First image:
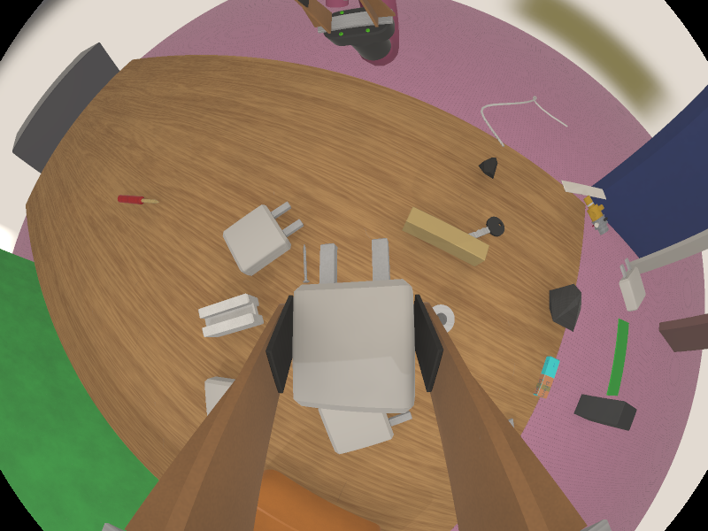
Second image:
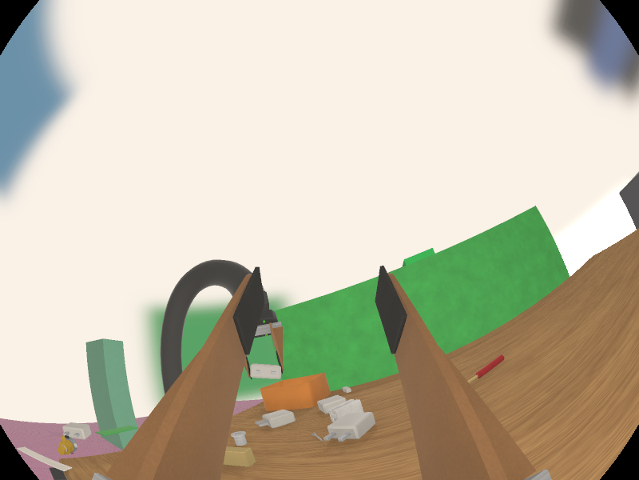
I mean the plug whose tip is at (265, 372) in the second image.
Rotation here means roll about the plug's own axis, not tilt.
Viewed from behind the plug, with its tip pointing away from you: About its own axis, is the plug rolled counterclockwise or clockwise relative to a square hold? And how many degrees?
15° counterclockwise
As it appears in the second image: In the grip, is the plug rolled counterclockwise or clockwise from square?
Clockwise
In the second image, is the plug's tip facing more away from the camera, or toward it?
Toward
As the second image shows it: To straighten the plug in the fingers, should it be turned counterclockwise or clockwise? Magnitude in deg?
15° counterclockwise
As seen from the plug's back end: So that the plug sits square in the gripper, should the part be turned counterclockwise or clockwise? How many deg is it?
15° clockwise
